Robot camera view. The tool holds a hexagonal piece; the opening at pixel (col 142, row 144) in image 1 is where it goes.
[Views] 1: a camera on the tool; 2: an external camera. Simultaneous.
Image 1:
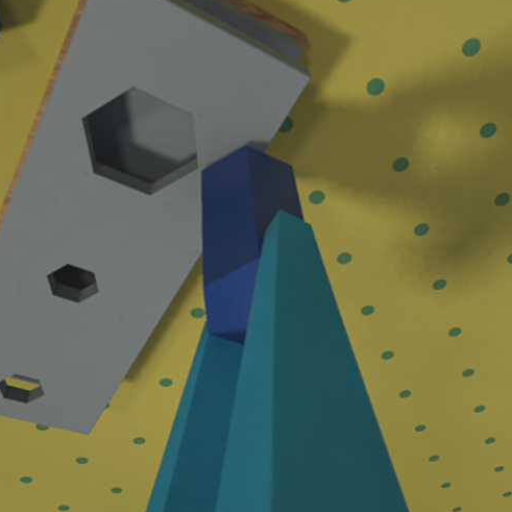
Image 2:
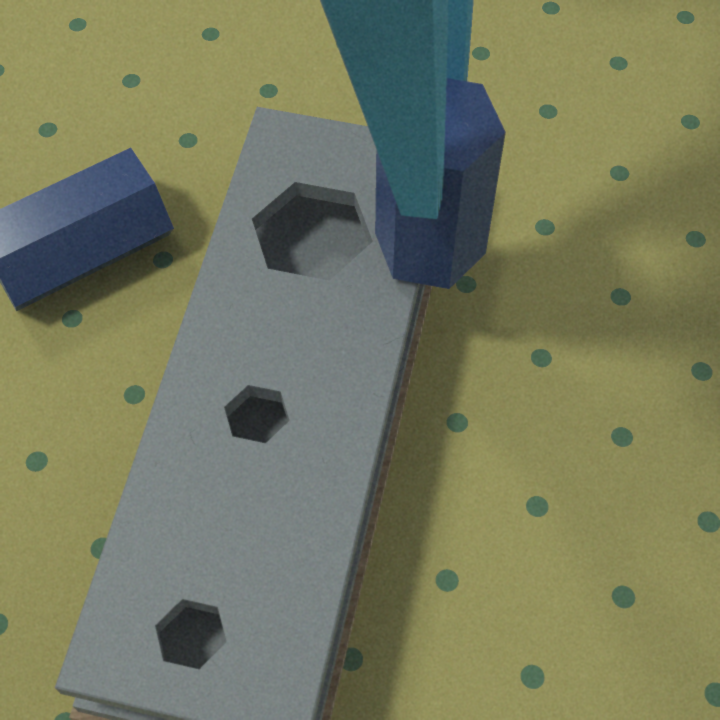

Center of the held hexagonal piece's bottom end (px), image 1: [248, 190]
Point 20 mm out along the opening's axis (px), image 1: [137, 182]
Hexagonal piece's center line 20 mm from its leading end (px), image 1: [252, 229]
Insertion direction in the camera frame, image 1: [-0.12, -0.65, 0.75]
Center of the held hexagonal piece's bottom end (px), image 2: [430, 243]
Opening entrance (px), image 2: [311, 230]
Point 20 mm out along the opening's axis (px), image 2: [308, 186]
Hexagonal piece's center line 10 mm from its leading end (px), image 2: [432, 222]
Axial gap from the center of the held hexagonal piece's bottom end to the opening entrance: 2.5 mm
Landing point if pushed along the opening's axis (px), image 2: [429, 248]
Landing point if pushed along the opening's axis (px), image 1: [247, 185]
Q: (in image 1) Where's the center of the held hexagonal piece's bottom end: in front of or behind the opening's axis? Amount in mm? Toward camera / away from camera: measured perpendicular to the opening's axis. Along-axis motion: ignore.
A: 13.3 mm behind
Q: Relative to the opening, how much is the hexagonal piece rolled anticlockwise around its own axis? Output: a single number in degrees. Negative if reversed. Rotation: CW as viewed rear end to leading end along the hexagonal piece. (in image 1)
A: +1
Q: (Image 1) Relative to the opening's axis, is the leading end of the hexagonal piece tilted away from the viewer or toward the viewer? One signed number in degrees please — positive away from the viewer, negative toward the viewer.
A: 0
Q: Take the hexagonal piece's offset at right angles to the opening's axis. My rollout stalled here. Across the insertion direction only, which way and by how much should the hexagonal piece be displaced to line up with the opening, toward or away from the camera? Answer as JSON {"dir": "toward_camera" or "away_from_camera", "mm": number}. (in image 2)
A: {"dir": "away_from_camera", "mm": 5.9}
